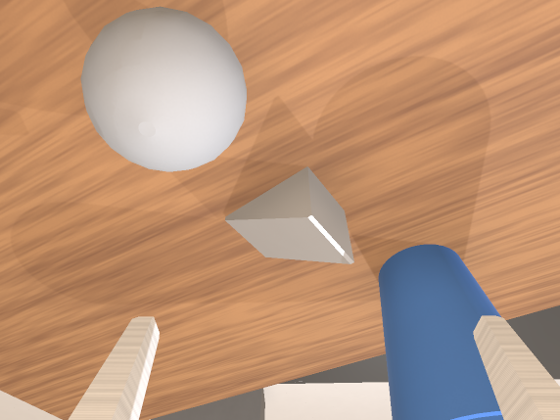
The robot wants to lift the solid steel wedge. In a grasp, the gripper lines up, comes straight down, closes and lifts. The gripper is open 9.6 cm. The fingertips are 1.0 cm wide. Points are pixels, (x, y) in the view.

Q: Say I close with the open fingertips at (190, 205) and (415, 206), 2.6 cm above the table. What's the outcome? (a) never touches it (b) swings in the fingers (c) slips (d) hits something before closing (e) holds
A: c
